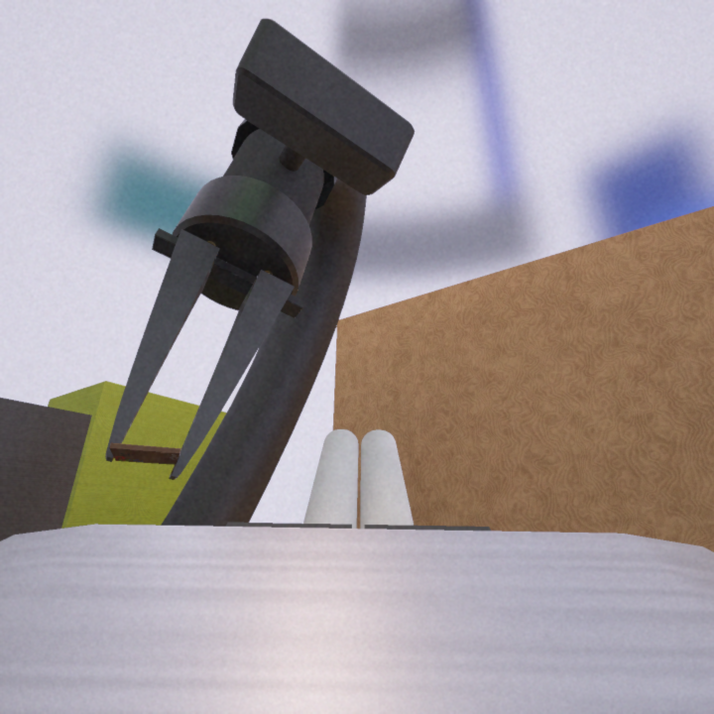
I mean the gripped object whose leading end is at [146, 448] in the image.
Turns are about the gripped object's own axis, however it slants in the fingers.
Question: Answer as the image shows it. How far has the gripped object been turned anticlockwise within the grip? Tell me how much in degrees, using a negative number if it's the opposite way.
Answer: 13
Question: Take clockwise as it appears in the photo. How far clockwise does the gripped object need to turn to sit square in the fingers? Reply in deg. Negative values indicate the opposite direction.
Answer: 13
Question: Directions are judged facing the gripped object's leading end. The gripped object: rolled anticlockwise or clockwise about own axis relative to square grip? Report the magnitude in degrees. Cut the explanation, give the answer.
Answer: anticlockwise, 13 deg
